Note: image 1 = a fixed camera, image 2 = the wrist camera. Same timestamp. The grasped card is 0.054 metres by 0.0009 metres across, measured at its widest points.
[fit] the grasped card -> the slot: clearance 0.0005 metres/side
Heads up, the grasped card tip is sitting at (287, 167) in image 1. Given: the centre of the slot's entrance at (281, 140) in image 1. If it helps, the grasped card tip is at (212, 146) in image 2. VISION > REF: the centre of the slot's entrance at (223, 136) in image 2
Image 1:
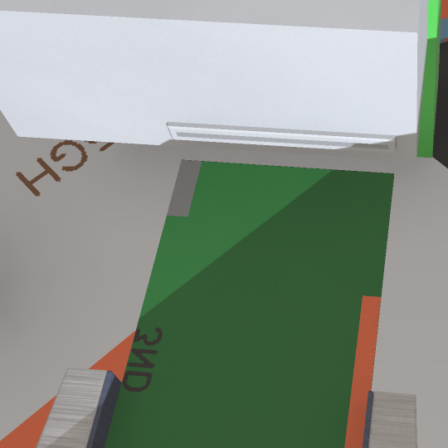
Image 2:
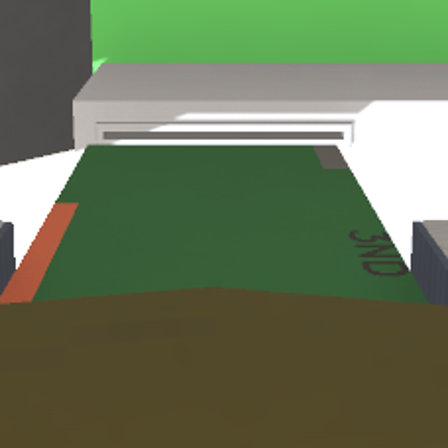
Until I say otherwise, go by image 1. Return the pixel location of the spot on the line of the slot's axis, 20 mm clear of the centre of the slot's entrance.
(268, 206)
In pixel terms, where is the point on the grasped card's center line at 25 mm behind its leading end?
(270, 254)
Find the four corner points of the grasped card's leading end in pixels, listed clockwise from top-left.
(187, 159), (388, 172), (388, 174), (187, 161)
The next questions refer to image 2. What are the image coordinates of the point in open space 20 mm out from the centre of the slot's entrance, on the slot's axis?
(225, 165)
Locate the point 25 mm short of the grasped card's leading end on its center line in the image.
(212, 186)
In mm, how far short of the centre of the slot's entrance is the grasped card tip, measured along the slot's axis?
8.0 mm
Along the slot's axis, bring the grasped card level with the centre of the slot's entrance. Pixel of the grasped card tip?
(212, 135)
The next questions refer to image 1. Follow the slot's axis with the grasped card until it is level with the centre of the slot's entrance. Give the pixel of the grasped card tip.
(292, 141)
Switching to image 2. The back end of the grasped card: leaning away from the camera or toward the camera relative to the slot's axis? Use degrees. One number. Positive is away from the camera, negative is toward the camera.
-1
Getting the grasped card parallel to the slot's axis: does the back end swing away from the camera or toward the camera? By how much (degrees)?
1 deg away
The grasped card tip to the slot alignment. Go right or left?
Right
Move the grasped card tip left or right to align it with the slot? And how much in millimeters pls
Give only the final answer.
2.7 mm right
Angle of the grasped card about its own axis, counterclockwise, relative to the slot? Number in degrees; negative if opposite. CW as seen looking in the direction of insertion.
0
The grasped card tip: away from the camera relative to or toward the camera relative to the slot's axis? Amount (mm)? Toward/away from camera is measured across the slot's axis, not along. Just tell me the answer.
0.2 mm toward
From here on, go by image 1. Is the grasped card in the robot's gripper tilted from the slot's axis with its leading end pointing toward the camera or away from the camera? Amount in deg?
1 deg toward
